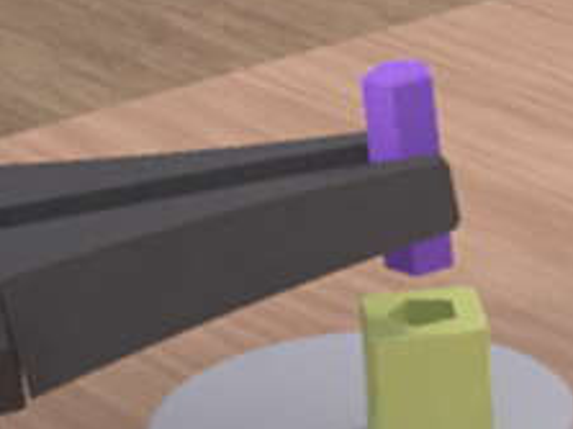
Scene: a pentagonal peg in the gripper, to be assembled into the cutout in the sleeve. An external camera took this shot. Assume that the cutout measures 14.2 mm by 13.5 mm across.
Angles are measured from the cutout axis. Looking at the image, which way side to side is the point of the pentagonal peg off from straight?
Right
